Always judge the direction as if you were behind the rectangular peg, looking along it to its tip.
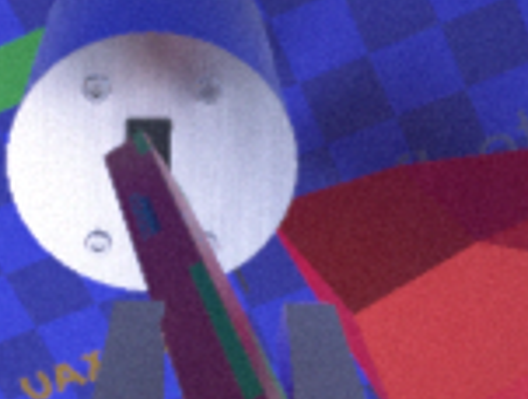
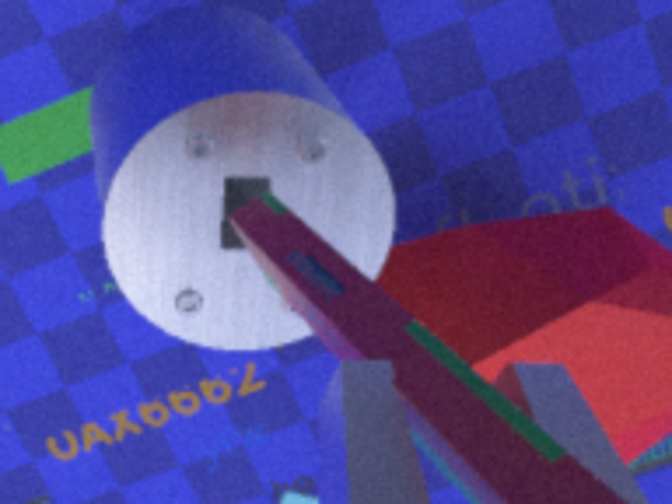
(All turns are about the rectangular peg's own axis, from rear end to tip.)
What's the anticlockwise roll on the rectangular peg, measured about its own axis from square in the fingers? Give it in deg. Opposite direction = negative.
32
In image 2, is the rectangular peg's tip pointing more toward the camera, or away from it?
Away
